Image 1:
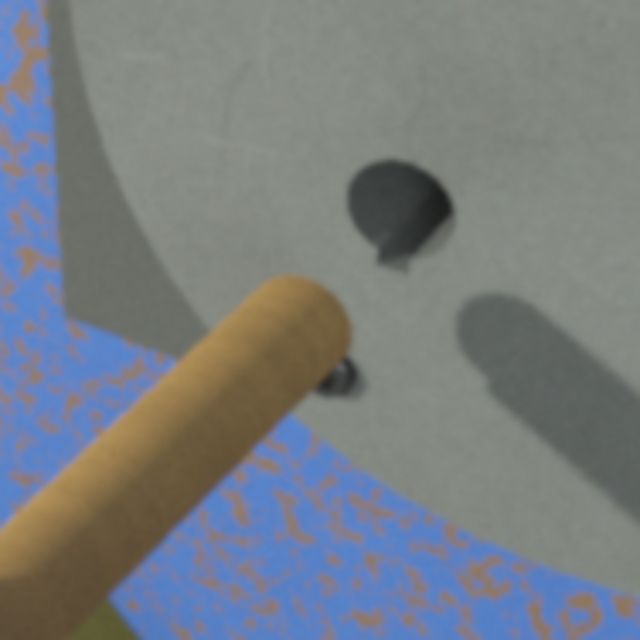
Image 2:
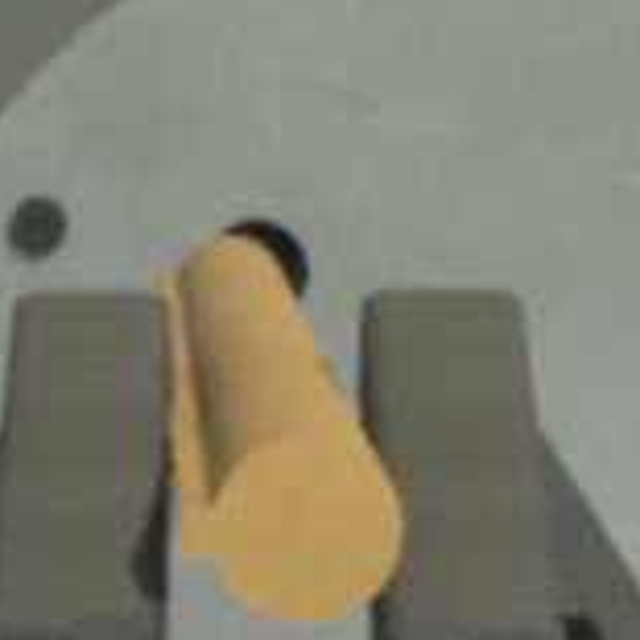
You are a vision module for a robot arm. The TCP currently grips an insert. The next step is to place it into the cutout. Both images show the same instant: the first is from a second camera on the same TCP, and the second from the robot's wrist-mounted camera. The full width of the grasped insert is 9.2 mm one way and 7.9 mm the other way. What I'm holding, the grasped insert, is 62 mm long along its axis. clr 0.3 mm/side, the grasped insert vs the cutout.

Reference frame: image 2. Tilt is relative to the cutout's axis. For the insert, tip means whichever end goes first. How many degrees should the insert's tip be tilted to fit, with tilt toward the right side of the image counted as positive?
3.9°

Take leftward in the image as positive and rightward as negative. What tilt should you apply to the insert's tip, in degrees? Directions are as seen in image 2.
-3.9°

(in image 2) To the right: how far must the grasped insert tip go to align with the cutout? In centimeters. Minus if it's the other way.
+0.2
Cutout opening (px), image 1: (399, 210)
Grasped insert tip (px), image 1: (300, 323)
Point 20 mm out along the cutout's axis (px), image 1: (256, 361)
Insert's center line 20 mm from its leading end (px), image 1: (146, 473)
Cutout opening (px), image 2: (256, 271)
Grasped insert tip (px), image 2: (228, 289)
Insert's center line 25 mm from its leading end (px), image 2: (249, 355)
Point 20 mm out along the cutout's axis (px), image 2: (255, 314)
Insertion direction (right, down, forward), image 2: [0.08, -0.13, 0.99]
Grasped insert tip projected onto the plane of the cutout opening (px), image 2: (231, 263)
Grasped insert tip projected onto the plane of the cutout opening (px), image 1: (389, 229)
